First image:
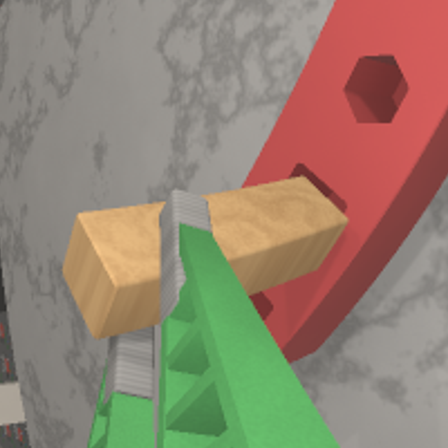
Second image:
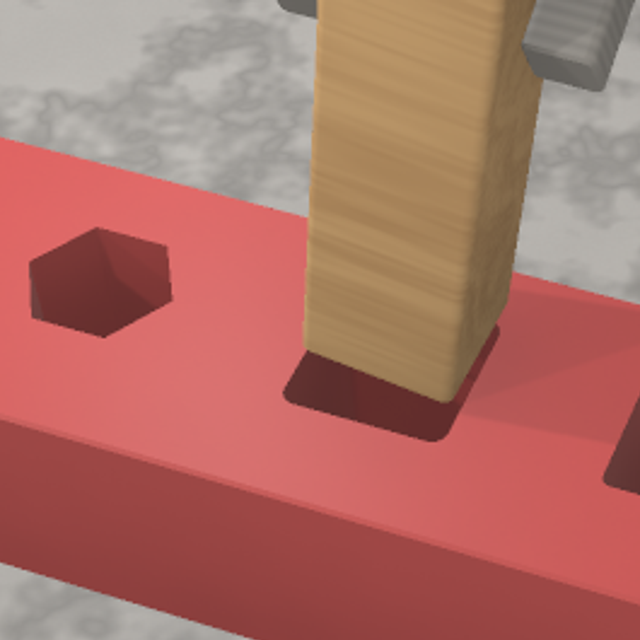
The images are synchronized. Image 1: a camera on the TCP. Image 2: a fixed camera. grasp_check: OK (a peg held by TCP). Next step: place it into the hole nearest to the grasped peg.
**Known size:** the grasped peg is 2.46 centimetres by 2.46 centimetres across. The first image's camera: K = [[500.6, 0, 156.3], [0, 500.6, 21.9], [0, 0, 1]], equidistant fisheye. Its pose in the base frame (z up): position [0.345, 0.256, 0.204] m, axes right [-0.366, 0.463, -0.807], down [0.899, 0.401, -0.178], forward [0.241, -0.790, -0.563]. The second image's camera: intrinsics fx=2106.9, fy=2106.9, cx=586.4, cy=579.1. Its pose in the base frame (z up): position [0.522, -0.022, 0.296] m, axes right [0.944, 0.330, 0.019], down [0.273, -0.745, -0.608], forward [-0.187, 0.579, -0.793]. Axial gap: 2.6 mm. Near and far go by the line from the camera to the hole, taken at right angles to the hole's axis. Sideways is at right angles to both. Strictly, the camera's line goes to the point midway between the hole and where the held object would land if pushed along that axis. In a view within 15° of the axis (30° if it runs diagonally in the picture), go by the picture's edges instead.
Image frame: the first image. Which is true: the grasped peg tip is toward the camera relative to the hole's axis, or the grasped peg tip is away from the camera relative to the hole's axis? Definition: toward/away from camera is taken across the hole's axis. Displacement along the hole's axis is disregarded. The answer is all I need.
toward
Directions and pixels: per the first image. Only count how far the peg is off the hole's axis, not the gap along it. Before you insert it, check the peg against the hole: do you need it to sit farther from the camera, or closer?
Farther
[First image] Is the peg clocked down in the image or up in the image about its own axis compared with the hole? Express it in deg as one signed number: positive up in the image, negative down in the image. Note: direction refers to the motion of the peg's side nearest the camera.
-1
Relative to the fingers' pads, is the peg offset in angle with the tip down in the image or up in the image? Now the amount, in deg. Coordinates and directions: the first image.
up, 7°
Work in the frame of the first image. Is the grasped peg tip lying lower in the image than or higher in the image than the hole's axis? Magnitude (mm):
lower, 4.2 mm
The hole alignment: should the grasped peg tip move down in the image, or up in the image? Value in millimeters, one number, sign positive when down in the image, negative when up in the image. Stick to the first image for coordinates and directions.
-4.2
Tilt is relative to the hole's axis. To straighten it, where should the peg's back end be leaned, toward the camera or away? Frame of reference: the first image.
It should be leaned toward the camera.
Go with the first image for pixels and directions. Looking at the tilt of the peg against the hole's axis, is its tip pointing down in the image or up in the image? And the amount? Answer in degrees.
up, 5°
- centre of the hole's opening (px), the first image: x=304, y=211
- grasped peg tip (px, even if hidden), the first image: x=310, y=223
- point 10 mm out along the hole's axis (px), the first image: x=286, y=214
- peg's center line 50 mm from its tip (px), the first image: x=192, y=256
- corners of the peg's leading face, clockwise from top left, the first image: x=303, y=176, x=348, y=219, x=317, y=268, x=277, y=225
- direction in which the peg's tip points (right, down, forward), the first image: [0.85, 0.06, 0.53]
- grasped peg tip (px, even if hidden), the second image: x=406, y=324
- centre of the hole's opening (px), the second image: x=393, y=361
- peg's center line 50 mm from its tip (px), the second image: x=432, y=75
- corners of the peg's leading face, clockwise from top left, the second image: x=368, y=248, x=504, y=300, x=446, y=403, x=305, y=348
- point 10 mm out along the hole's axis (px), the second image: x=389, y=315
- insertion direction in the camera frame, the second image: [-0.02, 0.61, 0.79]
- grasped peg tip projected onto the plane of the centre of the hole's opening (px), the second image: x=407, y=336
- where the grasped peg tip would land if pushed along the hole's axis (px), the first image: x=315, y=222
